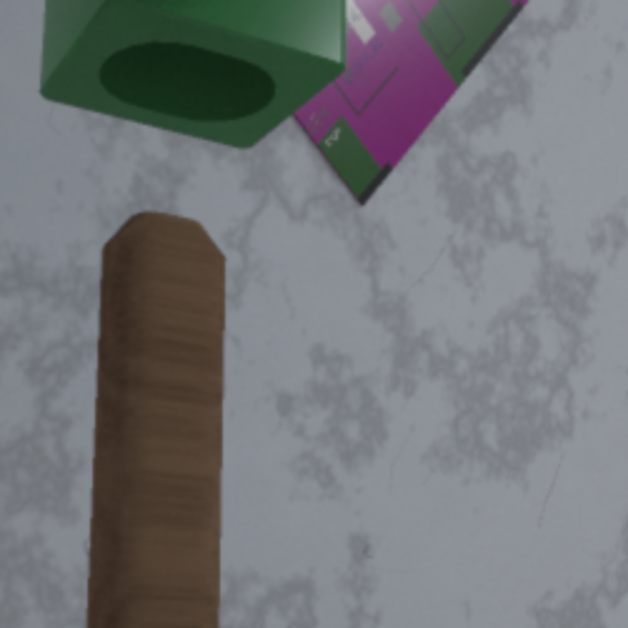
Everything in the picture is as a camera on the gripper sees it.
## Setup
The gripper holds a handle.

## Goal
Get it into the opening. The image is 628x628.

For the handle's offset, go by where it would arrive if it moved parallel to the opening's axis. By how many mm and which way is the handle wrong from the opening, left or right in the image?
2.1 mm left
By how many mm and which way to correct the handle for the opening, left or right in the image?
2.1 mm right
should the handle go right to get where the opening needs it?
yes
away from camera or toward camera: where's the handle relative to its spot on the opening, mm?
away from camera, 5.4 mm
